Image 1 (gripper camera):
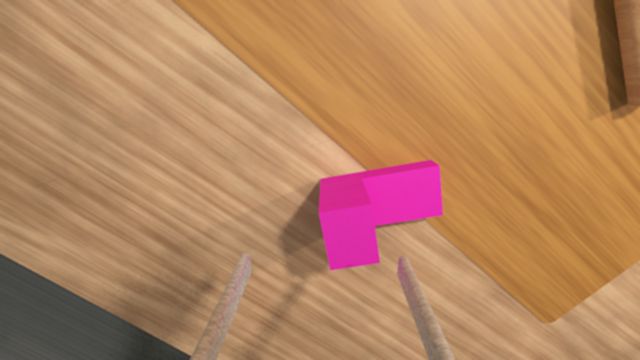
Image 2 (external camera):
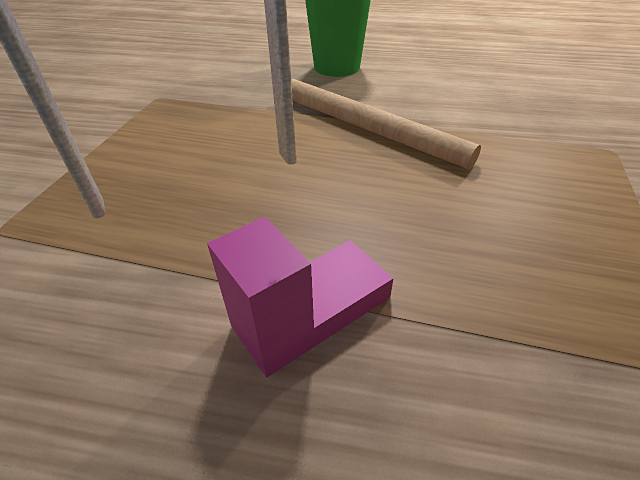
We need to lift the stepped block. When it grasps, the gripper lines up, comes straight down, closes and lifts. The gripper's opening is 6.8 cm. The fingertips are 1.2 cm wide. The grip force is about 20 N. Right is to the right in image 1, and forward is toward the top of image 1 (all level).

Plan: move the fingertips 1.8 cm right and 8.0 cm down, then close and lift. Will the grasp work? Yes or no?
Yes
